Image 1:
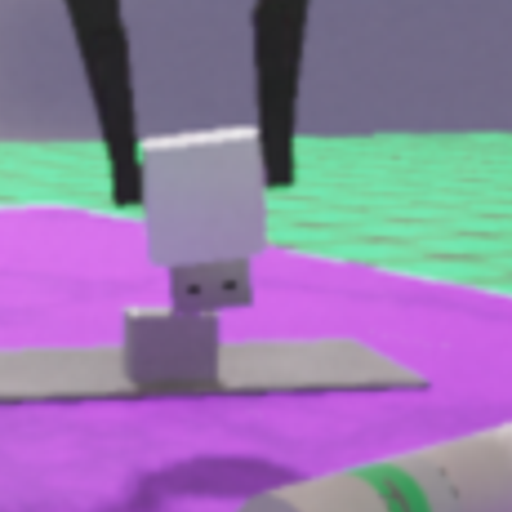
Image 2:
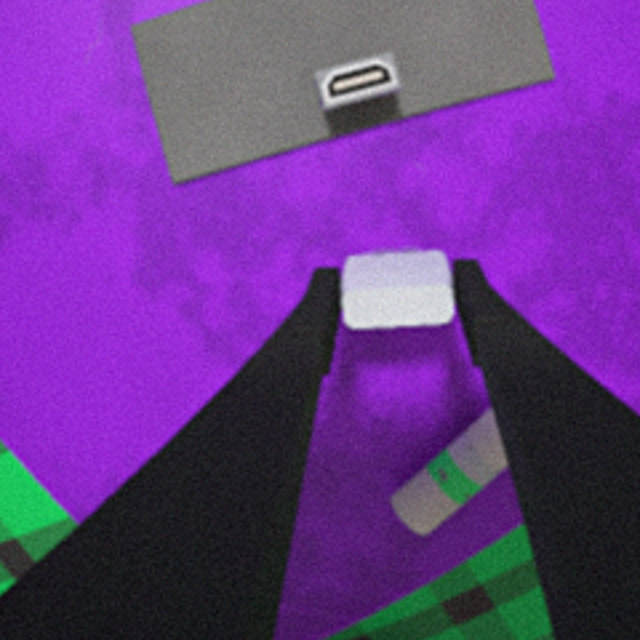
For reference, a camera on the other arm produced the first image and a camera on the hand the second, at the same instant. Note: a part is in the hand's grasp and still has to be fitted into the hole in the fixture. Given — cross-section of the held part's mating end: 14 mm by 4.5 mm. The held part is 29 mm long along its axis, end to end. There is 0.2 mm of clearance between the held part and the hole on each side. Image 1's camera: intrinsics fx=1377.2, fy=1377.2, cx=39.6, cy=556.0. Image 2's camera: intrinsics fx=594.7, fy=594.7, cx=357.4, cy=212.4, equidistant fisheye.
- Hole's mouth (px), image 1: (171,310)
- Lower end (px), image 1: (211,308)
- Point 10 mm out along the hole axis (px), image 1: (173,260)
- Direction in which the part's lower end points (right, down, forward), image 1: [0.13, 0.89, 0.43]
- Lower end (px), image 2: (395,257)
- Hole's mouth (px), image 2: (358,79)
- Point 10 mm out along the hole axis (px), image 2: (362,75)
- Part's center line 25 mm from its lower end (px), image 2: (397,299)
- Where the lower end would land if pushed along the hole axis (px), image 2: (390,250)
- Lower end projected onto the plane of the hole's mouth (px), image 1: (209,352)
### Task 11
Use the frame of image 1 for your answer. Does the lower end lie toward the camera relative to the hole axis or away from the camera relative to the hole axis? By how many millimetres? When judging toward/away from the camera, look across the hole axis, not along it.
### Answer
Toward, 38.5 mm
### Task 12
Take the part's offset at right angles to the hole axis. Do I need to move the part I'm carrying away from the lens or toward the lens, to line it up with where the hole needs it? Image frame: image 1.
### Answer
I need to move it away from the lens.
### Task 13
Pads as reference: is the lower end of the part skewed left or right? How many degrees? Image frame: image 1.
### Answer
0.0°
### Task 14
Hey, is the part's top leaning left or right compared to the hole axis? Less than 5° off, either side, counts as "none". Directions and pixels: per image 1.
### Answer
Left
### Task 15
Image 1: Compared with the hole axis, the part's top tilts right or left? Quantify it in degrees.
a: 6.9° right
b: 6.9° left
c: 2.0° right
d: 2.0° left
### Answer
b
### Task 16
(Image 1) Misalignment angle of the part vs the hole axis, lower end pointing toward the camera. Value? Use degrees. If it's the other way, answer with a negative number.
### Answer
-5.9
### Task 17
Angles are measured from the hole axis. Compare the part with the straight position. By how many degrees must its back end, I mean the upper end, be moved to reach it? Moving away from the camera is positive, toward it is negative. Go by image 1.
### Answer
+5.9°
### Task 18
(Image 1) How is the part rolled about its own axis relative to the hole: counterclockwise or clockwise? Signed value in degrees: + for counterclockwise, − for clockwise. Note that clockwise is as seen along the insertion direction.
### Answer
-11.4
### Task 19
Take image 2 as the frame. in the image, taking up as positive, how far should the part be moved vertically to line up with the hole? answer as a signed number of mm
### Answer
+38.5 mm
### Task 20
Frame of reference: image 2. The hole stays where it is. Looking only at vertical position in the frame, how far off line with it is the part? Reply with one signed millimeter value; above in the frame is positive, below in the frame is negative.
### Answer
-38.5 mm
